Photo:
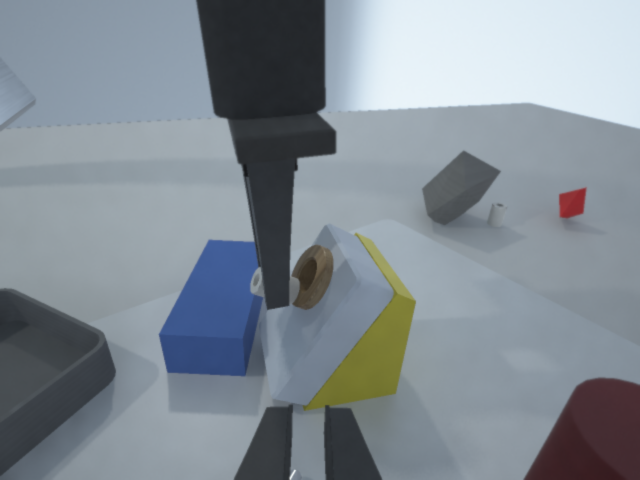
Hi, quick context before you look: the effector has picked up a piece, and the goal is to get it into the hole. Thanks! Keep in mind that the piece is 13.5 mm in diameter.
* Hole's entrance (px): (305, 274)
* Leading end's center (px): (292, 291)
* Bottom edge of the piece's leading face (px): (288, 304)
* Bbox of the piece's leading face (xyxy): [285, 278, 299, 304]
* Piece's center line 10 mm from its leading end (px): (274, 285)
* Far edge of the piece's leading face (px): (287, 289)
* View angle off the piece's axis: 64°
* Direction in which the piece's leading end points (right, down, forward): [0.83, 0.32, 0.46]

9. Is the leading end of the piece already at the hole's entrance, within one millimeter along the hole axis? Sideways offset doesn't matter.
Yes
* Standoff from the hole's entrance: 1 mm
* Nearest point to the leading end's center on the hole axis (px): (304, 274)
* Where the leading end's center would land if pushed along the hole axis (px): (293, 291)

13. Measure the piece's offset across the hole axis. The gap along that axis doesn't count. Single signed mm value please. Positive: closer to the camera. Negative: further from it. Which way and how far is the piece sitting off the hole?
-6

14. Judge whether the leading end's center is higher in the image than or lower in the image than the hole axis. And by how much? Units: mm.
10 mm lower

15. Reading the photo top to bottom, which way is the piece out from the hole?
Toward the bottom

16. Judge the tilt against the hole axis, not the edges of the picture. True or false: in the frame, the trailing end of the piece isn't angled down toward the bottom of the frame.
False

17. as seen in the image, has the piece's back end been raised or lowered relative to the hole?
it's been lowered.
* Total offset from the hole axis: 11 mm
